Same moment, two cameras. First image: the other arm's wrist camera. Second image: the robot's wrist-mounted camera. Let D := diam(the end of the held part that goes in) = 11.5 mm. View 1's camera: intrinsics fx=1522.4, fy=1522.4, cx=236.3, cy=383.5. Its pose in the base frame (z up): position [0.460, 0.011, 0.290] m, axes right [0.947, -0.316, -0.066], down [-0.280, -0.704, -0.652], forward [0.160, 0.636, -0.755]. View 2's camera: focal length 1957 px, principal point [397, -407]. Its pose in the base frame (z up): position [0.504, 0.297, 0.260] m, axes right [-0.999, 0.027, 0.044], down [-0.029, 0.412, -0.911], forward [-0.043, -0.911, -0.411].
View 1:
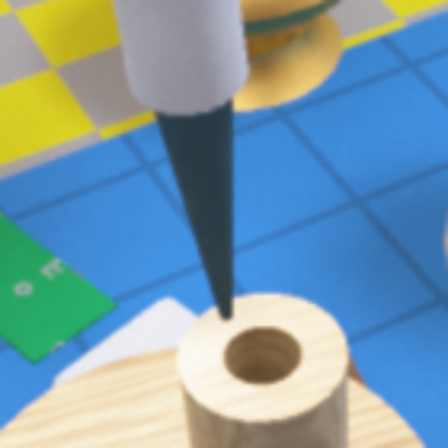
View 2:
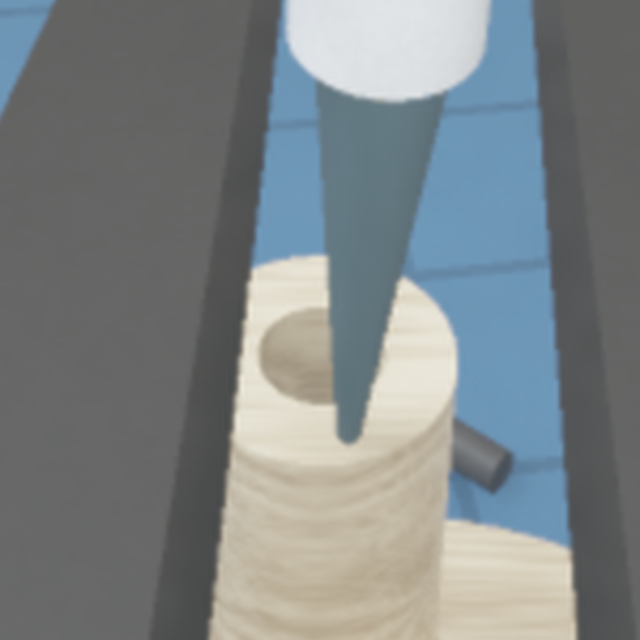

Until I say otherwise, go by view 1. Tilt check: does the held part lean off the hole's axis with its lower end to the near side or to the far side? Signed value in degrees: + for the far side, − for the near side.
-1

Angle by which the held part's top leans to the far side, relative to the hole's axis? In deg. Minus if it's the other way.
1
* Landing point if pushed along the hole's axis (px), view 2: [348, 436]
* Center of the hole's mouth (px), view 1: [262, 355]
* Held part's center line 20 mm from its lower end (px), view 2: [364, 268]
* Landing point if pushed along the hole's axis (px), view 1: [227, 316]

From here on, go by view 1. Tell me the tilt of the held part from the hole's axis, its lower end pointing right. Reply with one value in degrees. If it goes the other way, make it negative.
2

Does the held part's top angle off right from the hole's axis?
No
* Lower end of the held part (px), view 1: [226, 316]
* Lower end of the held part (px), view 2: [348, 434]

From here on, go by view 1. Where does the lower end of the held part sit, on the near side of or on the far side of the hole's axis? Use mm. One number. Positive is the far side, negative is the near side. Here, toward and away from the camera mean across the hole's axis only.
8.6

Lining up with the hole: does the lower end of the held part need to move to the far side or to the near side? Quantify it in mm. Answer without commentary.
8.6 mm to the near side
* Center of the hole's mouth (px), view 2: [321, 354]
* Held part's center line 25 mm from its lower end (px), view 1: [207, 193]

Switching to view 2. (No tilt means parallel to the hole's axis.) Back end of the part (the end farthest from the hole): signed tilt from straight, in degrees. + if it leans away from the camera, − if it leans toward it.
-2°

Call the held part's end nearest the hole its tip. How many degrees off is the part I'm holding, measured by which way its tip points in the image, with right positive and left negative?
-2°

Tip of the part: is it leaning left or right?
Left.
